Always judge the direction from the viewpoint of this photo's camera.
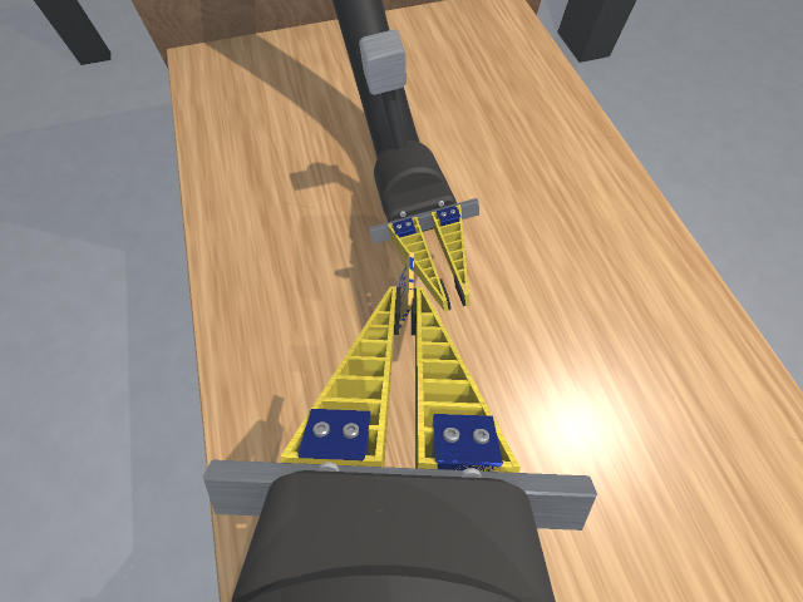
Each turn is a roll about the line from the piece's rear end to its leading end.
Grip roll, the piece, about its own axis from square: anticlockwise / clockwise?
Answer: clockwise
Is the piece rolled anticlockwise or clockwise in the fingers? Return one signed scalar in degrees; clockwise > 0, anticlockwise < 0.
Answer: 15
